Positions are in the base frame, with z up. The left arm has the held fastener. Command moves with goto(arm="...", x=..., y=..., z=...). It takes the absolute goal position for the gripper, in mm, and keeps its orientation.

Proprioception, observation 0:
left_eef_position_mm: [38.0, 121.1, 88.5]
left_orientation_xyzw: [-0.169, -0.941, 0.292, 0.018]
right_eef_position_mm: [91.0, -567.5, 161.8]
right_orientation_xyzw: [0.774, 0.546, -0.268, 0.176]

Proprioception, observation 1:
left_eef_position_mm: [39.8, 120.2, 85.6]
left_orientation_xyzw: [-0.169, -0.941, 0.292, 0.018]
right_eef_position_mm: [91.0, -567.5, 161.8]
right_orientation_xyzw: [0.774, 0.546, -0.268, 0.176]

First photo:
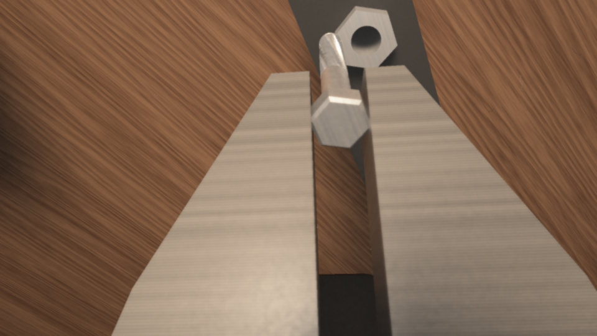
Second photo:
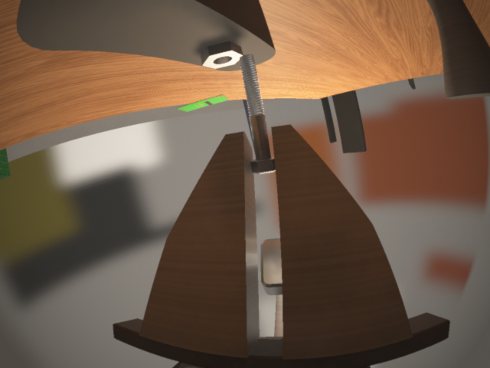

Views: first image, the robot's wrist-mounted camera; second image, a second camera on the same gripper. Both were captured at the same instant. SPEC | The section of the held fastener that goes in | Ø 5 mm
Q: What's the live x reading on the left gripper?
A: 39.8
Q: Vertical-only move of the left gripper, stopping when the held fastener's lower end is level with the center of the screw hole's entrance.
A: goto(arm="left", x=39.8, y=120.2, z=84.4)
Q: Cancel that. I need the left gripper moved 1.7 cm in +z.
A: goto(arm="left", x=39.8, y=120.2, z=102.6)
